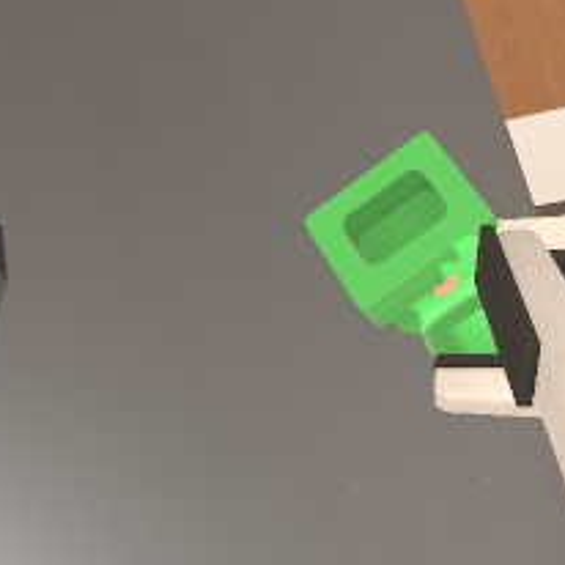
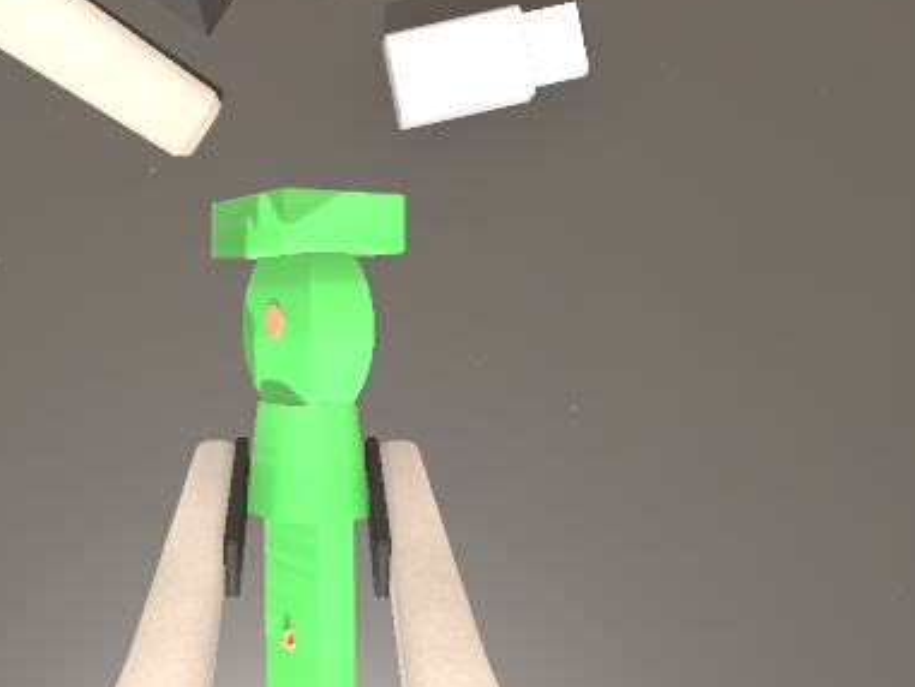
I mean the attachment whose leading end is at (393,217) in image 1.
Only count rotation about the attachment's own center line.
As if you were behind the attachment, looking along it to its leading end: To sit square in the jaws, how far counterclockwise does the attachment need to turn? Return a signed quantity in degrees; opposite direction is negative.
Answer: 30
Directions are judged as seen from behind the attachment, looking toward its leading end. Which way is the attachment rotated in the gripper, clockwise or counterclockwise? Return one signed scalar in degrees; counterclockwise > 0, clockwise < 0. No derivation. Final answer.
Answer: -30
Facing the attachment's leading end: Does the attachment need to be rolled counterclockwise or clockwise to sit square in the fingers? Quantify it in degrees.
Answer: 30 deg clockwise
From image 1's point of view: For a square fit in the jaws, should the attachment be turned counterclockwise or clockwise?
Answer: clockwise
